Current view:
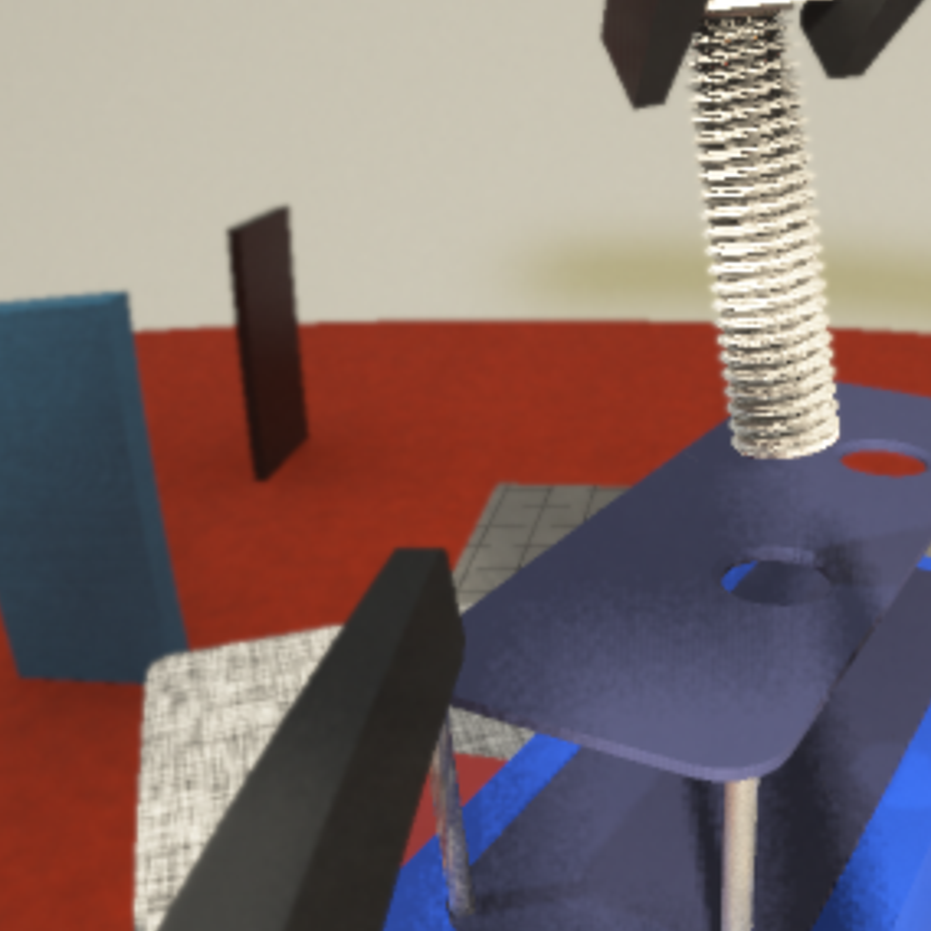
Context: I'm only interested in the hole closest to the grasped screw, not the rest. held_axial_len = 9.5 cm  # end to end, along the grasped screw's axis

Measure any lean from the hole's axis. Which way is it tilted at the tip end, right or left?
right
